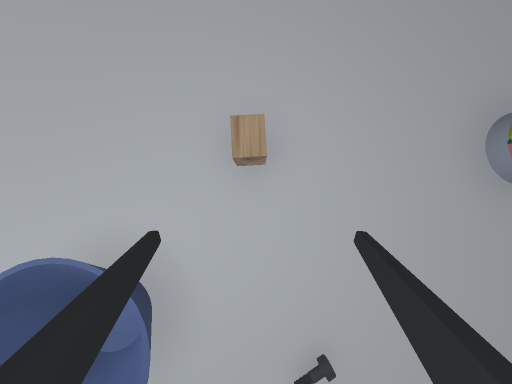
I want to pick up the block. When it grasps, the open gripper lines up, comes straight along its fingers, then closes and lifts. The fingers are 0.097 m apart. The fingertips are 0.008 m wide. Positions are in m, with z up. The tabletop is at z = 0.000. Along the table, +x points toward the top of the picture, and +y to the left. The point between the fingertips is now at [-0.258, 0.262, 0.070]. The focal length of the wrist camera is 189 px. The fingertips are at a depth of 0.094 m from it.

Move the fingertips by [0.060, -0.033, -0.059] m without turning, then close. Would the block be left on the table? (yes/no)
yes
